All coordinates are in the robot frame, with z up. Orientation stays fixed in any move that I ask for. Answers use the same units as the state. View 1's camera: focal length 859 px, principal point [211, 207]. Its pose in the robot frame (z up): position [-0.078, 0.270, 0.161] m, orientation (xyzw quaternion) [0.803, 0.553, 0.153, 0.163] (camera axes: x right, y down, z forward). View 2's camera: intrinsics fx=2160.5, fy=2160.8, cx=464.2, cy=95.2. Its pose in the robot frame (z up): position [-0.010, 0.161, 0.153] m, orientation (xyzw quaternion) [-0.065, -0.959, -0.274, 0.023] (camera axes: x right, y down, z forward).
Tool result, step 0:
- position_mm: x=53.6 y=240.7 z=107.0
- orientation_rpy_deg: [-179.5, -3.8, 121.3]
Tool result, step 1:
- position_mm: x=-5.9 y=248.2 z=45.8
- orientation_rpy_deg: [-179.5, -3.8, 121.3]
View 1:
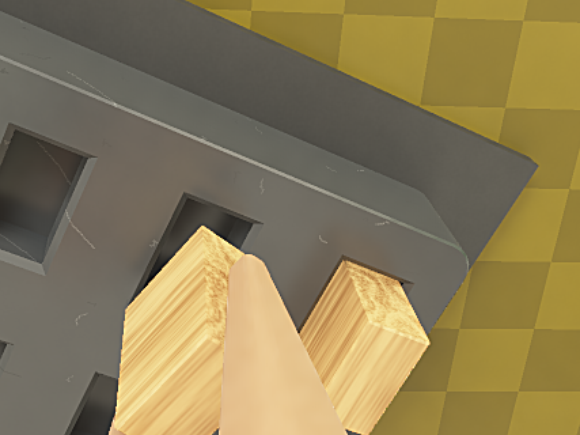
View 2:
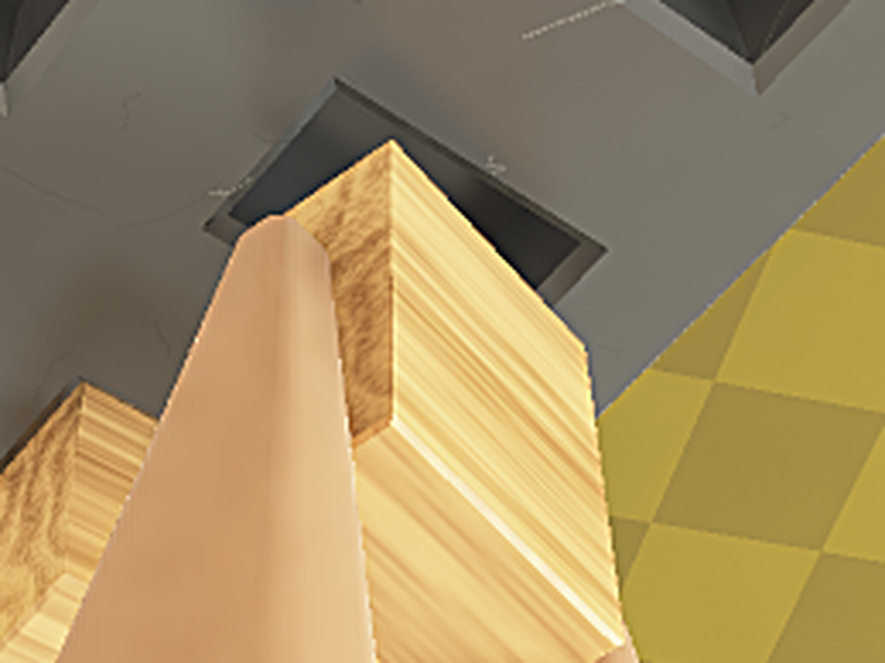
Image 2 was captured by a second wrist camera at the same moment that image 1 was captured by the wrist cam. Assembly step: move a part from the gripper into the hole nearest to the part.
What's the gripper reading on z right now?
45.8 mm
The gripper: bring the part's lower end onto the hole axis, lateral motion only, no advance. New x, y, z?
x=-5.3 y=249.1 z=45.8
